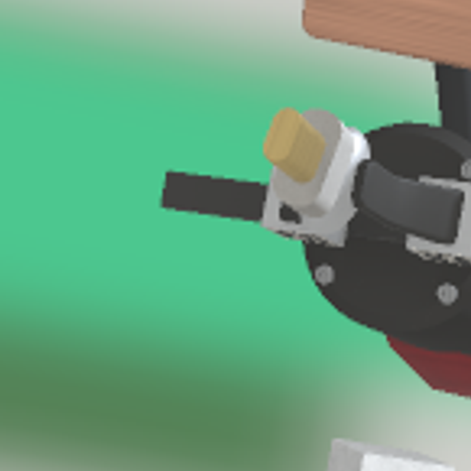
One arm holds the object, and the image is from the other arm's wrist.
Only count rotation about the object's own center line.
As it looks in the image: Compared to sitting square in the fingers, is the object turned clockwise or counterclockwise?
clockwise
